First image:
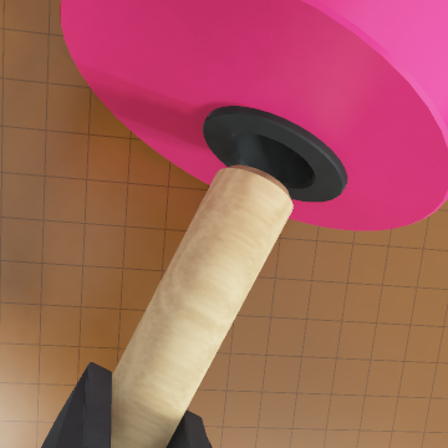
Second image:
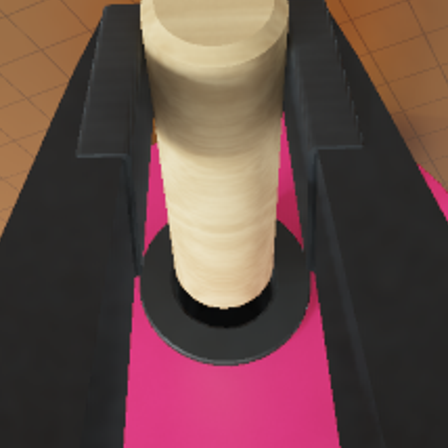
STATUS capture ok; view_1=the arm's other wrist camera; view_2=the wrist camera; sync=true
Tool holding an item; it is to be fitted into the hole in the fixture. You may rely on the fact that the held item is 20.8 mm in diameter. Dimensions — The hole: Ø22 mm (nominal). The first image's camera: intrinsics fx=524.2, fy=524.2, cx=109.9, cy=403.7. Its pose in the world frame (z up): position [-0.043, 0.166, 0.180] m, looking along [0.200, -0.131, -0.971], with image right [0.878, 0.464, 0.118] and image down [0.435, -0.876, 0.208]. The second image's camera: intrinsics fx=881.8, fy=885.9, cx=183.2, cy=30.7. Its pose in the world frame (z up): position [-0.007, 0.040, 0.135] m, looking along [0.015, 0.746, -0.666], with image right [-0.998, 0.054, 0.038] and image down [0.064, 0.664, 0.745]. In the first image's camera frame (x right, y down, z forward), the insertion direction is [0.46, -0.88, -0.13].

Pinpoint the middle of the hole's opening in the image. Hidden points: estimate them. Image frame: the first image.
[269, 162]
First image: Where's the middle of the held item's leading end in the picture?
[257, 185]
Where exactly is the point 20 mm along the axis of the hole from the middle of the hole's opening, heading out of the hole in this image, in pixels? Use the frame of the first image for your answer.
[229, 237]
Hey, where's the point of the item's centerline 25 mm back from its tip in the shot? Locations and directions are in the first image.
[209, 277]
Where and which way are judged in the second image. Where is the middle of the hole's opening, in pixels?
[224, 277]
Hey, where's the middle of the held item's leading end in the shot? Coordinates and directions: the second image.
[223, 263]
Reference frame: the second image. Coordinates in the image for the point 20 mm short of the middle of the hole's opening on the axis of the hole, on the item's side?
[222, 231]
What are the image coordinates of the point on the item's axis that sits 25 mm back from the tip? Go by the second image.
[221, 207]
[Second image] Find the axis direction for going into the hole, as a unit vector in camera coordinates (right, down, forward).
[0.05, 0.66, 0.75]
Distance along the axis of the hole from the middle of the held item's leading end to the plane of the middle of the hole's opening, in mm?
6.1 mm
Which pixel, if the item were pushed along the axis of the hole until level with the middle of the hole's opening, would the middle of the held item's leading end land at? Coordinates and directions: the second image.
[224, 277]
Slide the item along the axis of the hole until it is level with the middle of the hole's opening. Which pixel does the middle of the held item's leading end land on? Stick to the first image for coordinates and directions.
[270, 162]
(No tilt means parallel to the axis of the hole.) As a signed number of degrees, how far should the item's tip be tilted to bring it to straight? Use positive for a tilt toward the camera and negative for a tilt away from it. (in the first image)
+2°
